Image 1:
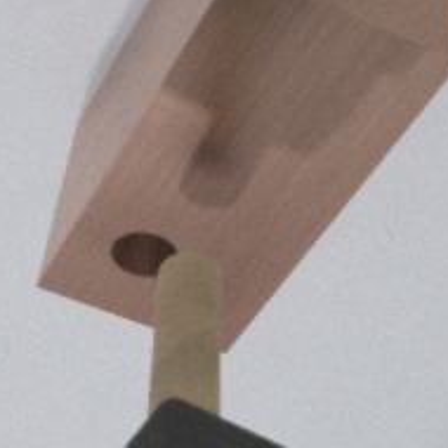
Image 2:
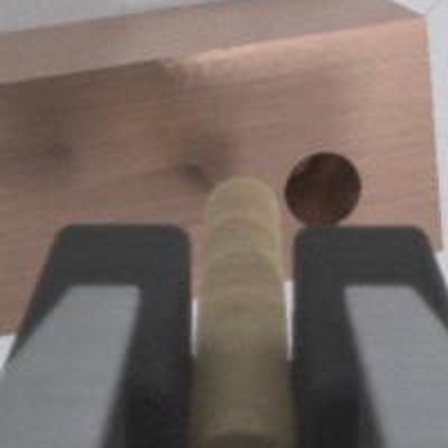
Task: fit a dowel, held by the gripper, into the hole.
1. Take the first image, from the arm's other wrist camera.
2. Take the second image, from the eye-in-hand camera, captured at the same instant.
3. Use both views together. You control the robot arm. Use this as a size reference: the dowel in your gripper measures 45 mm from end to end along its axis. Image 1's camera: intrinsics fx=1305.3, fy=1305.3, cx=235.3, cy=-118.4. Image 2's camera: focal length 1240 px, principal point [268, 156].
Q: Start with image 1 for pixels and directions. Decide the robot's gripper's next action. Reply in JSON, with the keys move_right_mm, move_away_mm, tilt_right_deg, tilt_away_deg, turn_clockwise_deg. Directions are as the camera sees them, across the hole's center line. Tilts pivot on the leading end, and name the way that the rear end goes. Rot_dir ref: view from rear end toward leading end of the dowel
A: {"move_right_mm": -5.4, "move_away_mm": 8.8, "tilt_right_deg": -3, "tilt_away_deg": 12, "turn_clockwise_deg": 0}
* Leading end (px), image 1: [190, 277]
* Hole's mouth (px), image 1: [144, 255]
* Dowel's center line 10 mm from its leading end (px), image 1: [186, 346]
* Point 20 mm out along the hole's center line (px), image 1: [117, 411]
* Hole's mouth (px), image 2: [323, 190]
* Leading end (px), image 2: [242, 211]
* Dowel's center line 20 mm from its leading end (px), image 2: [241, 301]
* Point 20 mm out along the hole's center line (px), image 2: [384, 258]
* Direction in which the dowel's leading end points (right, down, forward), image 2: [-0.02, -0.30, 0.95]
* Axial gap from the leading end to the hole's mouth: 9 mm
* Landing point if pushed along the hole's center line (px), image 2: [224, 184]
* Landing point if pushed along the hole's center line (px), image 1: [198, 212]
